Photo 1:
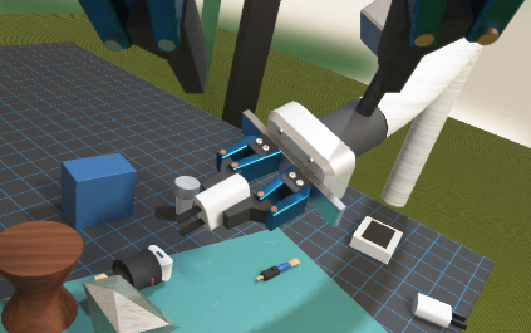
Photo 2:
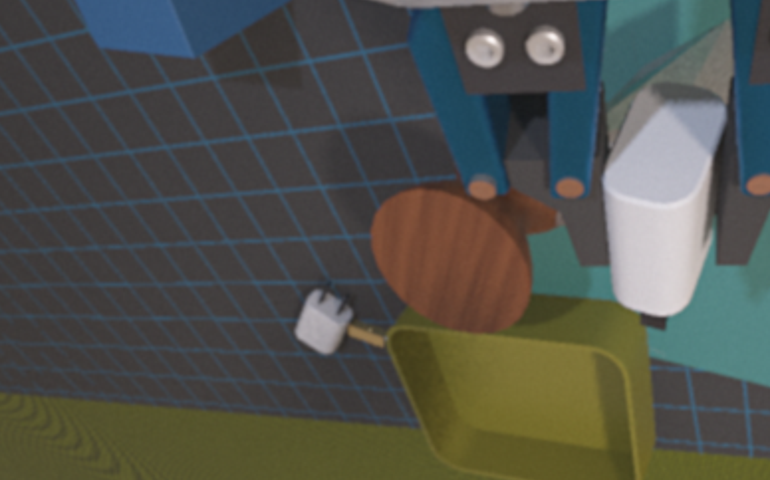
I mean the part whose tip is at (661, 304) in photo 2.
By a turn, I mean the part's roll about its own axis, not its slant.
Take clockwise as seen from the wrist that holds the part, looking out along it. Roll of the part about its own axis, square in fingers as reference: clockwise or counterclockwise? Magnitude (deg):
Clockwise, 17 degrees
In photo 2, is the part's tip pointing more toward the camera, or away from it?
Away
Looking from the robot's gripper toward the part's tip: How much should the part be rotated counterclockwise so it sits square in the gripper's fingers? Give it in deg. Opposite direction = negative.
17
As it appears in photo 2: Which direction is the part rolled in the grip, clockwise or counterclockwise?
Clockwise
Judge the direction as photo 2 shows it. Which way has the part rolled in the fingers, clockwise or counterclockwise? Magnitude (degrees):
Clockwise, 17 degrees
